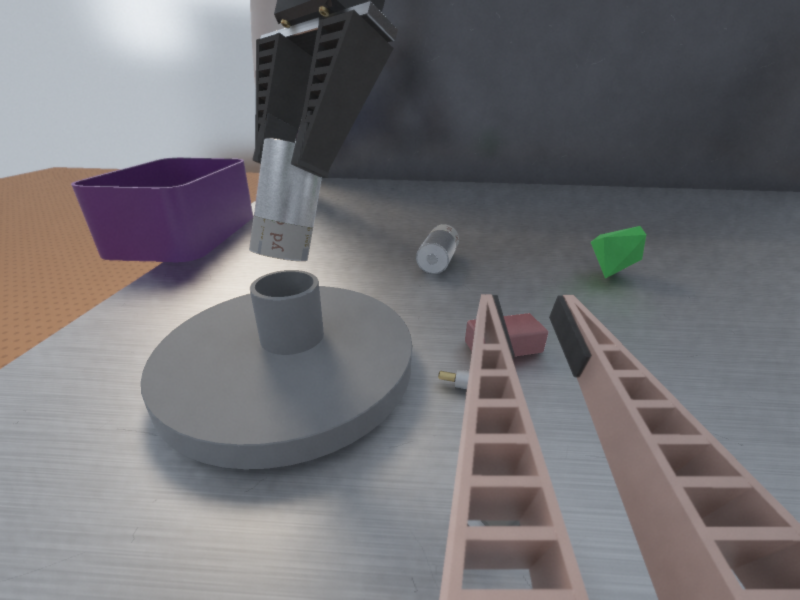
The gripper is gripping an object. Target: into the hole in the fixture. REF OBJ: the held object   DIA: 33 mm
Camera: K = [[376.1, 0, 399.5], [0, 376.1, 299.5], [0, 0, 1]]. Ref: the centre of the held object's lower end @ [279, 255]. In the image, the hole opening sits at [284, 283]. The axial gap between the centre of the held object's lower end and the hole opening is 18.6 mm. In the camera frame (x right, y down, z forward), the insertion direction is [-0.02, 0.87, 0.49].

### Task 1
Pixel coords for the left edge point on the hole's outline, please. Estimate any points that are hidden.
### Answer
[254, 287]
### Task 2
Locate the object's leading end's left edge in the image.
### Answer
[248, 250]
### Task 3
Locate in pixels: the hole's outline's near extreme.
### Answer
[286, 296]
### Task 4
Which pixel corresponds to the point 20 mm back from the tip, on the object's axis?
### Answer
[284, 221]
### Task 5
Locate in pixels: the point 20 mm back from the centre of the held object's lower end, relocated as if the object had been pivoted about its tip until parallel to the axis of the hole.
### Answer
[274, 222]
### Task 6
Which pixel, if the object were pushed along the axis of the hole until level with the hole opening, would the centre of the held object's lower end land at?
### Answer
[283, 284]
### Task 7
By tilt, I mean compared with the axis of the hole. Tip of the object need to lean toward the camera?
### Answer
No
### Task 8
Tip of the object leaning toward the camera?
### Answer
Yes
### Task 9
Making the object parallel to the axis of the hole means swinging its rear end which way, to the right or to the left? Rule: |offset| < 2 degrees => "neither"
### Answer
Left
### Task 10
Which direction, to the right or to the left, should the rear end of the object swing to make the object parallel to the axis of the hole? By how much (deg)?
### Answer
16.4 degrees left
